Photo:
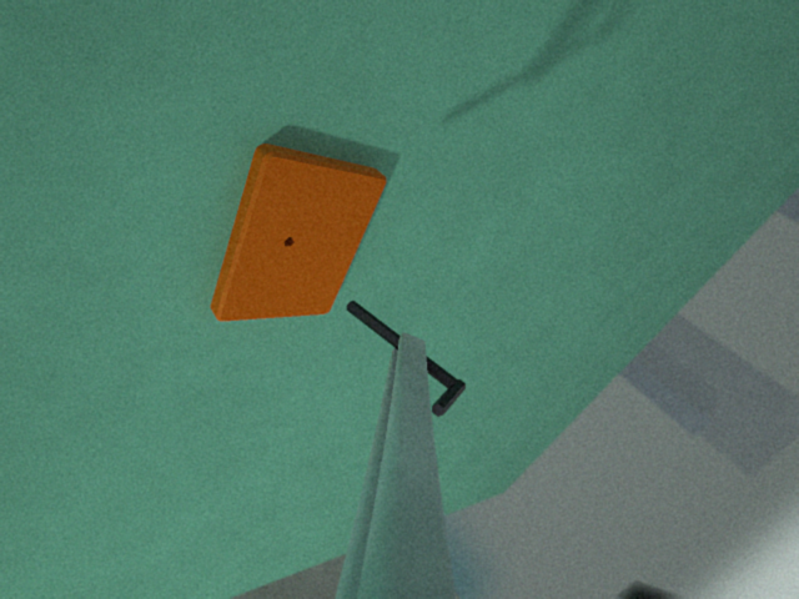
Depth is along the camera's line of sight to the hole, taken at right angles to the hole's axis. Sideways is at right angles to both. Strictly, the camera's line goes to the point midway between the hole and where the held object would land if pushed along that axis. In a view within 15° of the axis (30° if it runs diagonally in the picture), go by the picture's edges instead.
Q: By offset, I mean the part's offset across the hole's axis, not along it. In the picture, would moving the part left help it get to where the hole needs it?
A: Yes
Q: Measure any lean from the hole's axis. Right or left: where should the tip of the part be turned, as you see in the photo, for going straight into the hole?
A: right
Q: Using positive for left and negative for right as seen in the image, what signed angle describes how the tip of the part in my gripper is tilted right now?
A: 12°
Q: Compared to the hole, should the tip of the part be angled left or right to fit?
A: Right.
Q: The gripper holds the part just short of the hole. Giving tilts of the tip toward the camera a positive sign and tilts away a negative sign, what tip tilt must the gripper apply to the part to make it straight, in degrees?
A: -17°
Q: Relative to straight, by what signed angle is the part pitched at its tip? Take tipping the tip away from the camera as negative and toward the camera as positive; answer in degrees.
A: +17°
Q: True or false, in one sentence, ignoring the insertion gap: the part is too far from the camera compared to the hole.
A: True, it is too far from the camera.
